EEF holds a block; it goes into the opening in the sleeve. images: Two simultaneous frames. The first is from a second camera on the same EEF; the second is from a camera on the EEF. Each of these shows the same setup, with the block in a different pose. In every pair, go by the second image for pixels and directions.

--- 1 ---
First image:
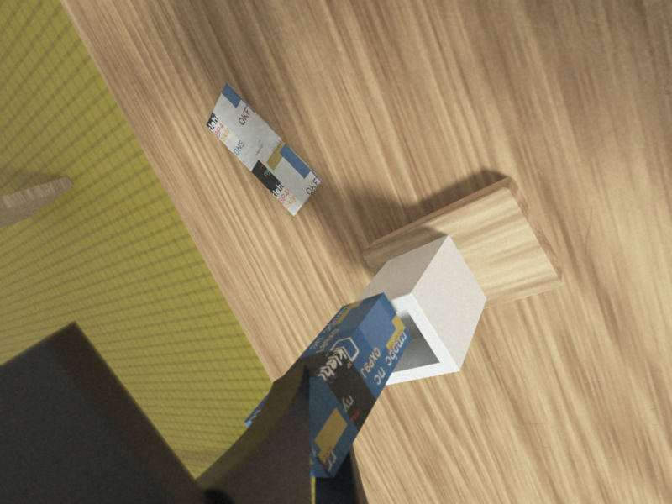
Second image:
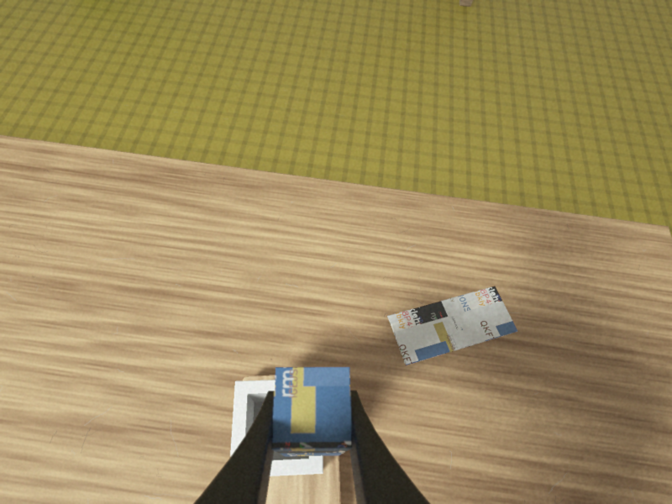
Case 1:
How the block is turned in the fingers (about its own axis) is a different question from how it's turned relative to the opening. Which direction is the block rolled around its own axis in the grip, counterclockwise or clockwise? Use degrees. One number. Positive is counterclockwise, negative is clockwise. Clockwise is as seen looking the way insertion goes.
0
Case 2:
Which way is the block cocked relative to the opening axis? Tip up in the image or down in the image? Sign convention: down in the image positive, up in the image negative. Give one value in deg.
0
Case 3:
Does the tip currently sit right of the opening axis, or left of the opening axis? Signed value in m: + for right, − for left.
0.0163
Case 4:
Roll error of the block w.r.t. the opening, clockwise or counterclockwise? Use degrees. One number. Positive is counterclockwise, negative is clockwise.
-2
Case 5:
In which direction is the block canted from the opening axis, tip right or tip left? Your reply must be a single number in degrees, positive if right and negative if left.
0
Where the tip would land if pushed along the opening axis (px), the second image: (312, 428)

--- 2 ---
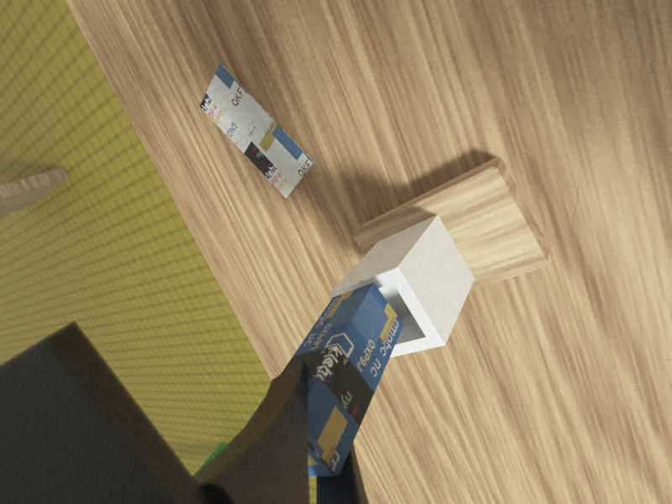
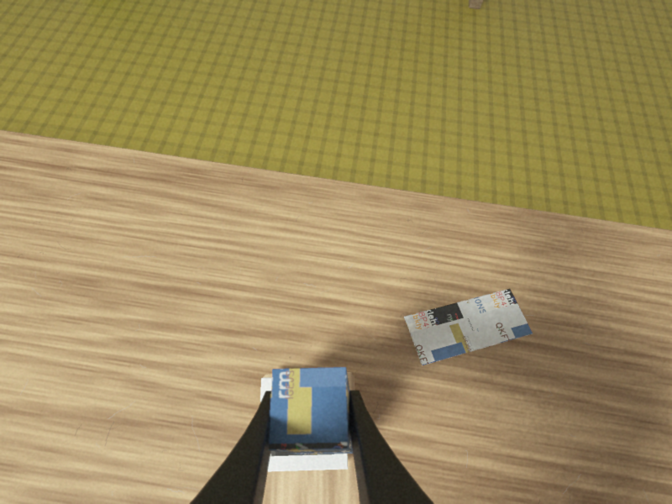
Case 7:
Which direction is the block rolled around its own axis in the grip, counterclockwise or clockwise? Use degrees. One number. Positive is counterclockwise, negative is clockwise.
0
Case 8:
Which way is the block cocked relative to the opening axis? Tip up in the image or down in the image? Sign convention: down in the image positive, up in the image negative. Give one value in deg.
-1
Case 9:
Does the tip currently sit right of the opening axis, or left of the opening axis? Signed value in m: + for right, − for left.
0.0107
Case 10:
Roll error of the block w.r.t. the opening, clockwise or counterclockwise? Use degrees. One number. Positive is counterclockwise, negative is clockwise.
-1
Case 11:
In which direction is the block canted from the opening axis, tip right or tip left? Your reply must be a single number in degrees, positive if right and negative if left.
6
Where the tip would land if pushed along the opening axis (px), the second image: (325, 427)

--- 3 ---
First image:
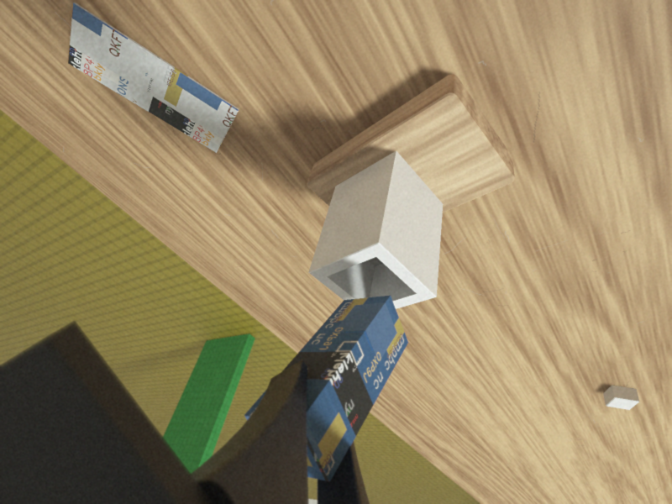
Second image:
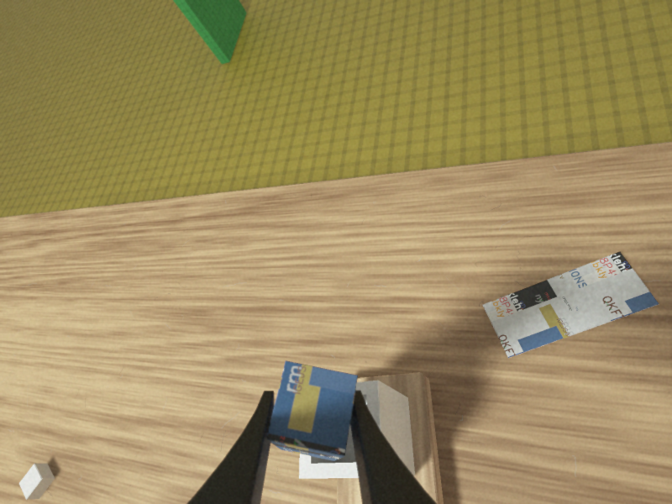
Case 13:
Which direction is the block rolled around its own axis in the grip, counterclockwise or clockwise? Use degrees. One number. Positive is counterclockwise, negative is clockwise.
-12
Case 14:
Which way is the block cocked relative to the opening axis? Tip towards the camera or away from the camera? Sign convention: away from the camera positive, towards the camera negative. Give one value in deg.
25
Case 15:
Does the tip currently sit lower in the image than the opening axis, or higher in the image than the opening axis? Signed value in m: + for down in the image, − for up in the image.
0.0016
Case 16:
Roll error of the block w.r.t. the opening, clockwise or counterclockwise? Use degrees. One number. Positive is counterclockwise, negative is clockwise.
-12
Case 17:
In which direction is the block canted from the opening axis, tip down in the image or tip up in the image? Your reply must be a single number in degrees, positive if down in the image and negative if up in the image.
5
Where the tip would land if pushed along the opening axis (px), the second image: (326, 429)

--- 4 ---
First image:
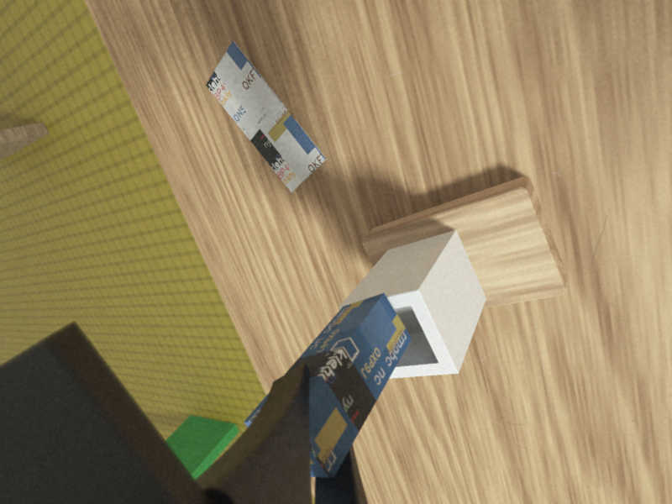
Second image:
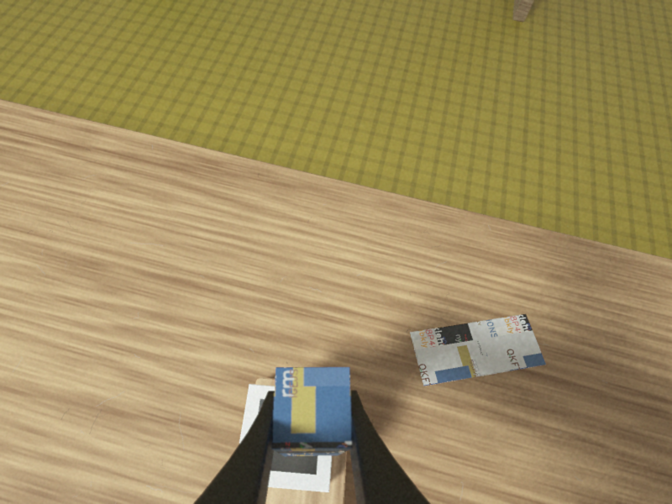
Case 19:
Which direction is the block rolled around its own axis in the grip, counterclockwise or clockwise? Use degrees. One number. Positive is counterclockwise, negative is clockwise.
0
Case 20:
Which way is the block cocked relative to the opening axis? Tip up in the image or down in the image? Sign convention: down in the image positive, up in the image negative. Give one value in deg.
0
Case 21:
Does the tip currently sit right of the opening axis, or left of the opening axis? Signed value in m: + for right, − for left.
0.0109
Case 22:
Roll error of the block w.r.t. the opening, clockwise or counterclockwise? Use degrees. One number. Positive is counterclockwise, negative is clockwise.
5
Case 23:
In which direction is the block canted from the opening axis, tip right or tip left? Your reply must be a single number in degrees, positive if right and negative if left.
0
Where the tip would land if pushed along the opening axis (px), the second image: (311, 427)

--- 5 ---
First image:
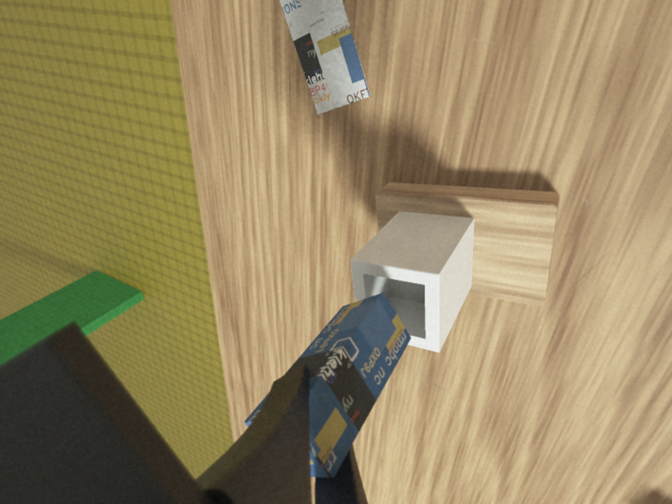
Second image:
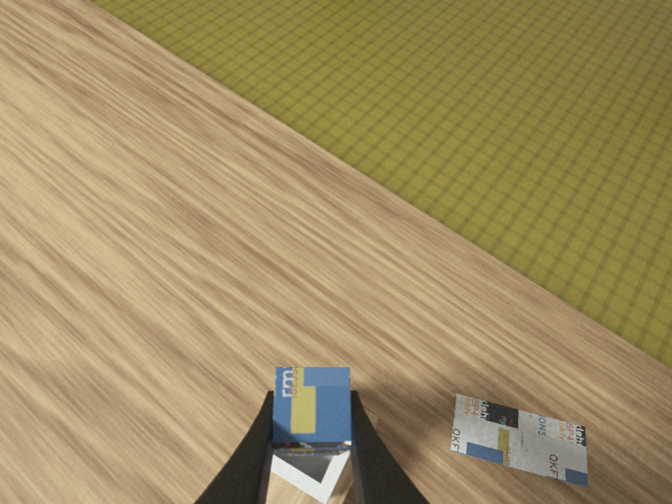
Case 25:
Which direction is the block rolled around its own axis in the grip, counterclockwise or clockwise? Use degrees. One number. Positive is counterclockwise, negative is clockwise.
0
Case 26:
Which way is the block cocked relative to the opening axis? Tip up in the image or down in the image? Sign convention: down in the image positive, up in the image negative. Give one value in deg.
-1
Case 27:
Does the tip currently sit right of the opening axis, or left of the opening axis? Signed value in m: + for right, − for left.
0.0015
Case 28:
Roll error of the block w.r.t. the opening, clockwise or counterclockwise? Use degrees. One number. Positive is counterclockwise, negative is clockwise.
29
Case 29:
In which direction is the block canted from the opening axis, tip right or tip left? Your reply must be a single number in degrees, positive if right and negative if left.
0
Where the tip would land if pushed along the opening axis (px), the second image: (312, 430)

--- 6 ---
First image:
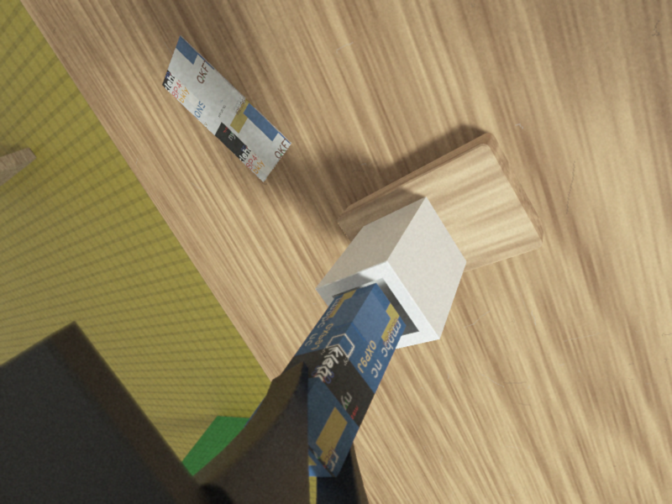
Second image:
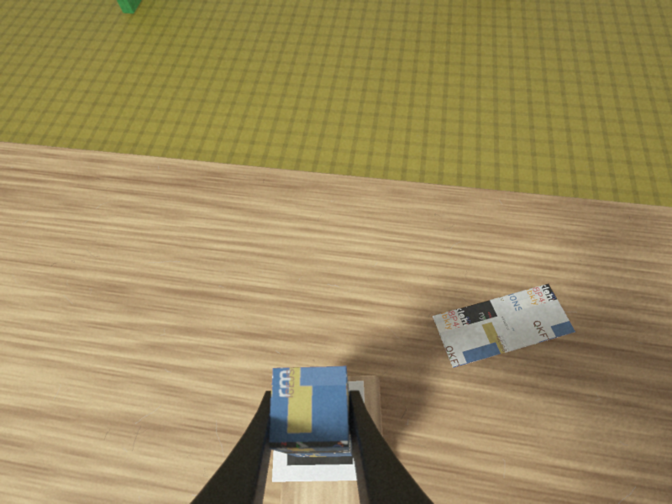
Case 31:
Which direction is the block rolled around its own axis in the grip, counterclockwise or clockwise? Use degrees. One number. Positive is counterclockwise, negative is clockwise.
0
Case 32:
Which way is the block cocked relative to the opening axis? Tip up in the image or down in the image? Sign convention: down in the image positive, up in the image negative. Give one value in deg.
0
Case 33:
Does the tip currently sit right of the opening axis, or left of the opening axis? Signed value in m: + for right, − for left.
0.0023
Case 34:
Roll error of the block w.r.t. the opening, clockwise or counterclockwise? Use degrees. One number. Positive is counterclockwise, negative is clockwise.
0
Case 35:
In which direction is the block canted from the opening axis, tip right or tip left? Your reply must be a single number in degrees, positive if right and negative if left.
0
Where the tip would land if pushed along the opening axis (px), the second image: (325, 427)
